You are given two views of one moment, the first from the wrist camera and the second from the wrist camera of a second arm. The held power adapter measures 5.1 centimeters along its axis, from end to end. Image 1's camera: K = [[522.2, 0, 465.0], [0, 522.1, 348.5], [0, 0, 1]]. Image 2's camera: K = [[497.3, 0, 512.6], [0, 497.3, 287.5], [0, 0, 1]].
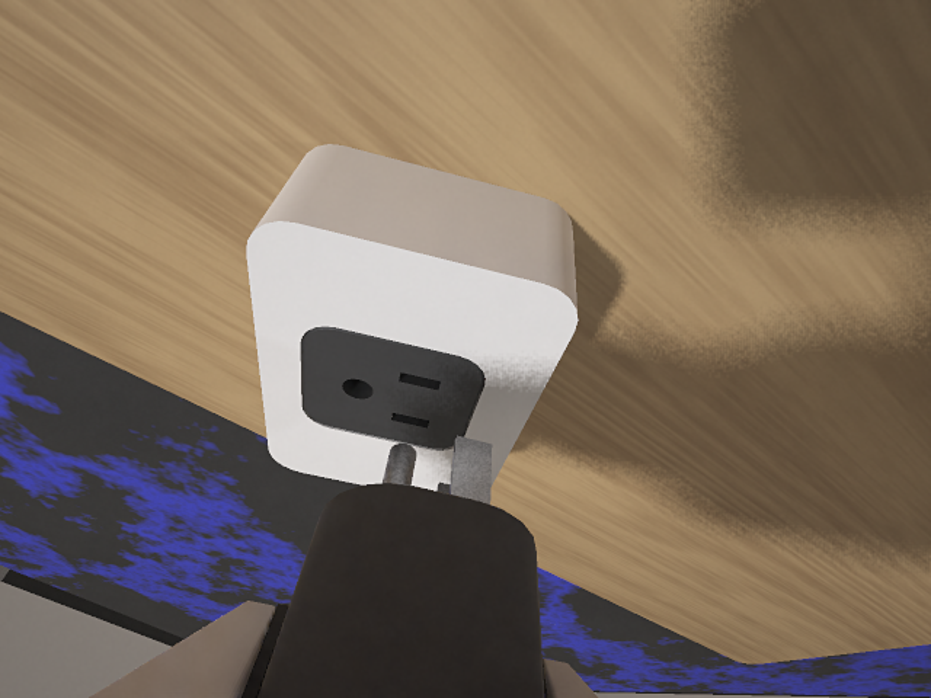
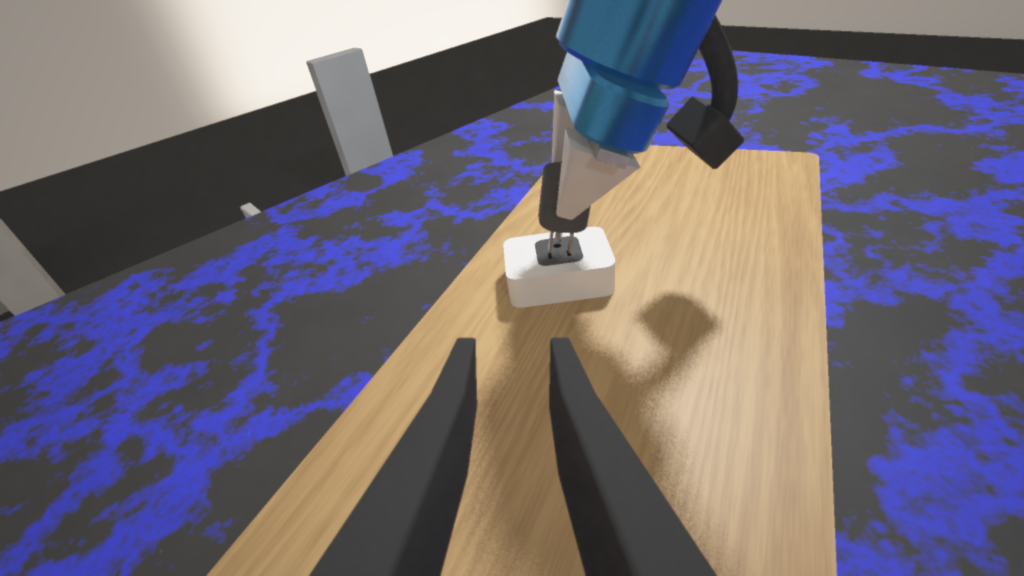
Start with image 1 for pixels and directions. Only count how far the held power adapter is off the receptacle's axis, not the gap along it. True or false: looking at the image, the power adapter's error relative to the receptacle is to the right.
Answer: True
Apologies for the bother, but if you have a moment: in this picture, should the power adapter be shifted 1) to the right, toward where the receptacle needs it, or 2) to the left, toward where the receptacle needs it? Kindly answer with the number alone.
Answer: 2
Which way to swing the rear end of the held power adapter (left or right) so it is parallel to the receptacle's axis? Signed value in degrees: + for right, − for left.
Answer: 0
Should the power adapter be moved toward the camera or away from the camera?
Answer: toward the camera
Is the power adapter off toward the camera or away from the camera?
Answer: away from the camera
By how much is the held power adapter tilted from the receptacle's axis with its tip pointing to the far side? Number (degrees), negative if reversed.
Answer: +11
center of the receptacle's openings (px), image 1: (388, 396)
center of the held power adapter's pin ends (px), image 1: (435, 458)
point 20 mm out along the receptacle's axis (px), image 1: (362, 491)
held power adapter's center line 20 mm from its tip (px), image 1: (421, 560)
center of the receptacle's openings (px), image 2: (558, 250)
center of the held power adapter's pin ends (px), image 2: (558, 245)
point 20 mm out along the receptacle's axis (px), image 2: (556, 225)
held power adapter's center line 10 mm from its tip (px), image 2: (560, 232)
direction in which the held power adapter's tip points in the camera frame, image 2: [-0.07, 0.80, 0.60]
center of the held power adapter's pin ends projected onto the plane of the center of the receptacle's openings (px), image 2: (559, 259)
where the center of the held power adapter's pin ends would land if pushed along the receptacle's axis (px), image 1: (444, 410)
